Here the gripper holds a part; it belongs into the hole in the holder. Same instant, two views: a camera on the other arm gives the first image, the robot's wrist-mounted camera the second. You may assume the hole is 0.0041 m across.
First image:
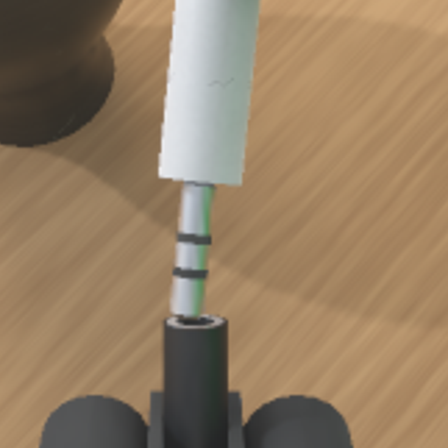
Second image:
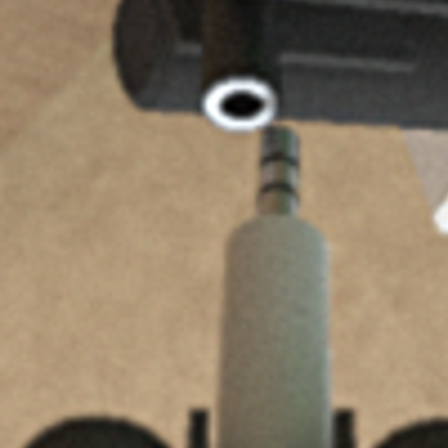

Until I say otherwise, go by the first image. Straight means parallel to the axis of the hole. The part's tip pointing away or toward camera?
toward

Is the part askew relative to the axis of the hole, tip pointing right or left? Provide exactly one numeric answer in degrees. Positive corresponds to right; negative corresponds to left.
-6

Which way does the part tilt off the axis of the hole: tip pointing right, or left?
left

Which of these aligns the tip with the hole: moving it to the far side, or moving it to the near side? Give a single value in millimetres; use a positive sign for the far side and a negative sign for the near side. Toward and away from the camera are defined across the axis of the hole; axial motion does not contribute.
3.9

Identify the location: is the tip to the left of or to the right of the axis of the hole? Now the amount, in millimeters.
left, 0.9 mm

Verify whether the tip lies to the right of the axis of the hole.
no

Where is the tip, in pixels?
x=185, y=317

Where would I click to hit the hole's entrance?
x=195, y=321

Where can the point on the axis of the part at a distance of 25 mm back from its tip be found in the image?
x=211, y=70

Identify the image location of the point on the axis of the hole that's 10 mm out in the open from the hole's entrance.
x=194, y=227

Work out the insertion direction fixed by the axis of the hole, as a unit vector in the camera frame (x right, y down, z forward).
[0.00, 0.99, 0.16]

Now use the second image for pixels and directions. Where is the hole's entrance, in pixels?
x=241, y=105

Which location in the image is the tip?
x=278, y=135

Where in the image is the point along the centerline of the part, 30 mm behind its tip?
x=273, y=409

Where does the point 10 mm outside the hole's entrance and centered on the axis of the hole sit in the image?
x=241, y=196

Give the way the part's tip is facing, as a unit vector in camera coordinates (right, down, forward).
[0.02, -0.63, 0.77]

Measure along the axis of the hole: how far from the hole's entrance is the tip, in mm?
1.4 mm

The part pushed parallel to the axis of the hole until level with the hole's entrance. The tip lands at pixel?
x=278, y=123

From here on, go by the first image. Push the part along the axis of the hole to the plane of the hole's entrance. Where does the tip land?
x=186, y=330
